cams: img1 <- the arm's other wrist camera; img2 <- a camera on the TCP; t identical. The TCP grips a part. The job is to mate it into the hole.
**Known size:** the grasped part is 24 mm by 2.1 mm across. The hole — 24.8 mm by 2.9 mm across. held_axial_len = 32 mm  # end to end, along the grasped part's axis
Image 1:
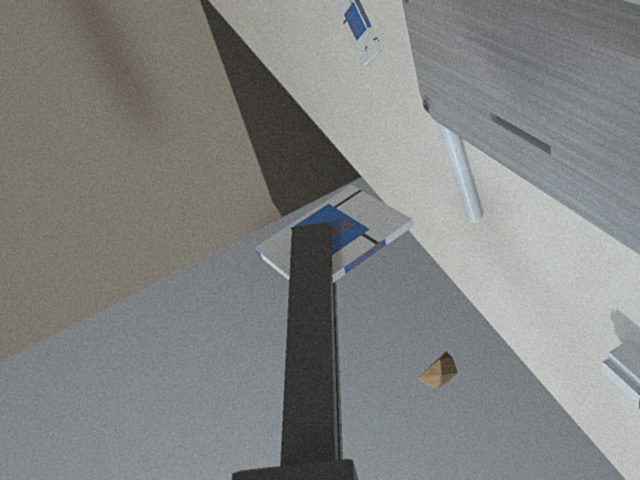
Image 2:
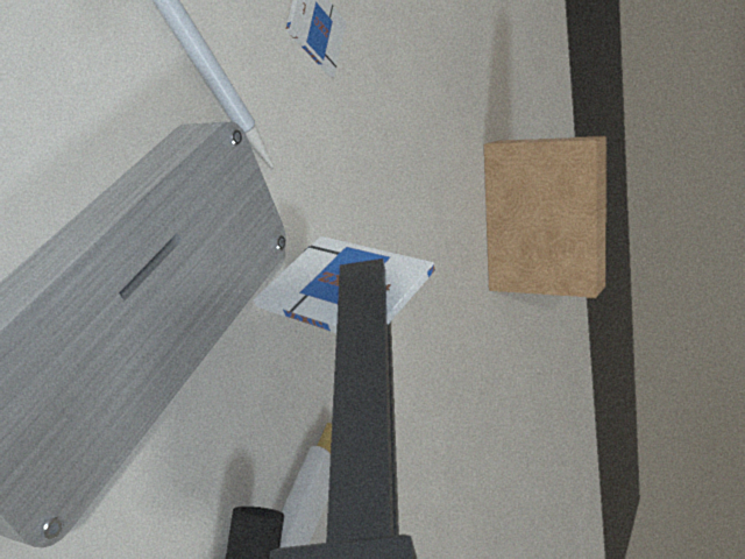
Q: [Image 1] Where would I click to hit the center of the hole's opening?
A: (518, 132)
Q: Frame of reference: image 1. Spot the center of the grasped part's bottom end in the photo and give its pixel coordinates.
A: (381, 203)
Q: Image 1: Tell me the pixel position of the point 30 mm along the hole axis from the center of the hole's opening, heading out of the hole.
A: (422, 182)
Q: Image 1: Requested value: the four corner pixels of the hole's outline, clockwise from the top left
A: (489, 111), (550, 146), (551, 155), (490, 120)
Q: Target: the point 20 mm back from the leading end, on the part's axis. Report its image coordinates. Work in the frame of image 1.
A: (320, 245)
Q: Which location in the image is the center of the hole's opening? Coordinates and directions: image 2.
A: (151, 265)
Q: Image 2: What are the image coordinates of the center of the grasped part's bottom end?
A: (289, 270)
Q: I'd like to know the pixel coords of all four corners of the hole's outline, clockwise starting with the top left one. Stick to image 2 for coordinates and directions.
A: (177, 231), (182, 240), (124, 301), (118, 292)
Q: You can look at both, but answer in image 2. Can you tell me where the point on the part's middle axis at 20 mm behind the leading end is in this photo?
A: (357, 289)
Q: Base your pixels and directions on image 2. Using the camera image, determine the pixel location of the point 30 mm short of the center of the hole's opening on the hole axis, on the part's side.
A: (246, 271)
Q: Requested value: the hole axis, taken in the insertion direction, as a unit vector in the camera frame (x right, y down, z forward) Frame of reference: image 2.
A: [-0.87, -0.05, 0.48]
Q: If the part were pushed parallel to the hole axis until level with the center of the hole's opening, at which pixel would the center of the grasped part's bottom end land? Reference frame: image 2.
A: (152, 262)
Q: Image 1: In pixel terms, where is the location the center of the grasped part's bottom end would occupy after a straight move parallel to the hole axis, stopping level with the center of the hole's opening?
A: (517, 132)
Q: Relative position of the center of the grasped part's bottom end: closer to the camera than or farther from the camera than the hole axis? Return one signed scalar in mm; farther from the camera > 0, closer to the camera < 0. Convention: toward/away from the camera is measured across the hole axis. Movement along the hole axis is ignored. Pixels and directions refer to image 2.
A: 0
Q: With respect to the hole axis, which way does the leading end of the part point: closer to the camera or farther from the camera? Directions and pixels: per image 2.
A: Farther
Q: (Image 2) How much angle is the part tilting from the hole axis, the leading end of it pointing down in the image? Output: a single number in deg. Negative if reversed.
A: -9.1
